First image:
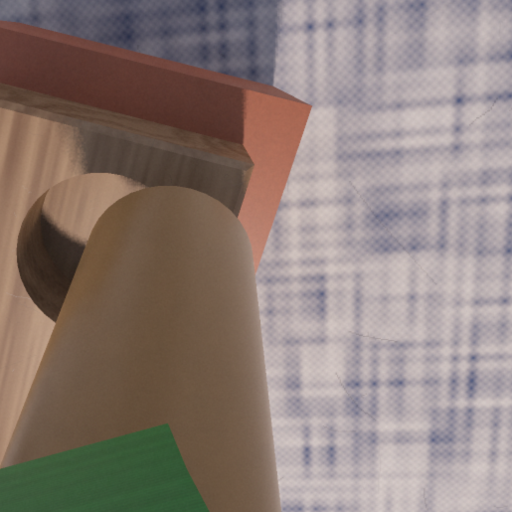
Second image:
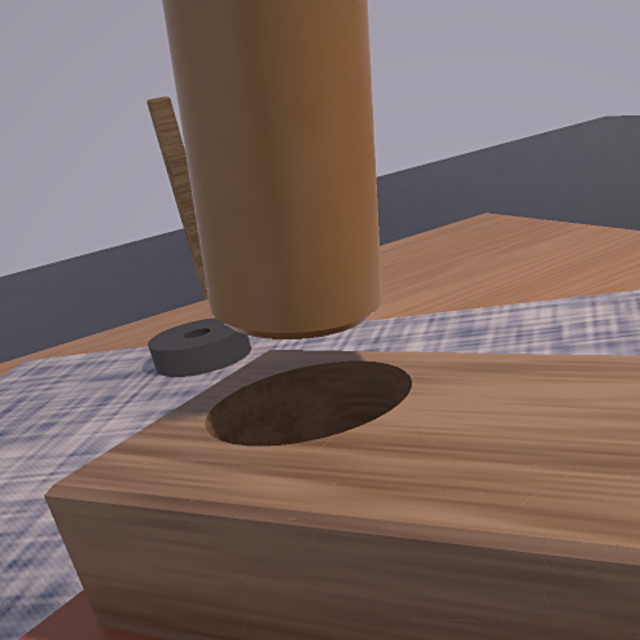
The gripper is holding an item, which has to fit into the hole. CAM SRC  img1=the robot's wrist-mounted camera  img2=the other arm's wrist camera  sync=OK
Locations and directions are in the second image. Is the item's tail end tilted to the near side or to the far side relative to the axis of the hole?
near side
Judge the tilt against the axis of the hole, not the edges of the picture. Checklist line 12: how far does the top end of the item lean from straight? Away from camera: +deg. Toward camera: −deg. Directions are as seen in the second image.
-5.9°
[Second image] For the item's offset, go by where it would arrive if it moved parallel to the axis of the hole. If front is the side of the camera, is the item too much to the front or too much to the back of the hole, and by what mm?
Too much to the back, 12.5 mm.
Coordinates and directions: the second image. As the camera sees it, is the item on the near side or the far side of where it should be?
the far side
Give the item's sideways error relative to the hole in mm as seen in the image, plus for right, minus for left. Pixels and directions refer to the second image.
+1.5 mm
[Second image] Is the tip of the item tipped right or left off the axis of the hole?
left
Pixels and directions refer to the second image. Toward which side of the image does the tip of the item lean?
Left
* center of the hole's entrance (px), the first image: [101, 258]
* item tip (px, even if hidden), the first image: [168, 258]
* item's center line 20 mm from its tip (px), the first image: [159, 327]
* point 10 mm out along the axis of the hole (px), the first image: [94, 277]
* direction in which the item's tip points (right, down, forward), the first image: [0.16, -0.44, 0.88]
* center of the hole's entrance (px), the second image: [309, 399]
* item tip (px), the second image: [298, 311]
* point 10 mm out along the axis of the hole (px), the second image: [293, 335]
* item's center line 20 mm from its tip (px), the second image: [284, 178]
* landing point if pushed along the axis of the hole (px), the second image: [312, 371]
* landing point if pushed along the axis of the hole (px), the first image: [169, 240]
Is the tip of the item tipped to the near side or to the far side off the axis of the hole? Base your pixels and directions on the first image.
near side
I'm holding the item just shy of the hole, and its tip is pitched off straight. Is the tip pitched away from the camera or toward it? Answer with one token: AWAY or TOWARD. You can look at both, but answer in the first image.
TOWARD
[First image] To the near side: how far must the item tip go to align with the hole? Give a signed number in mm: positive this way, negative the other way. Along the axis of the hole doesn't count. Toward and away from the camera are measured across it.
-6.1
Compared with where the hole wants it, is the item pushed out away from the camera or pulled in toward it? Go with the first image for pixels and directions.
Pulled in
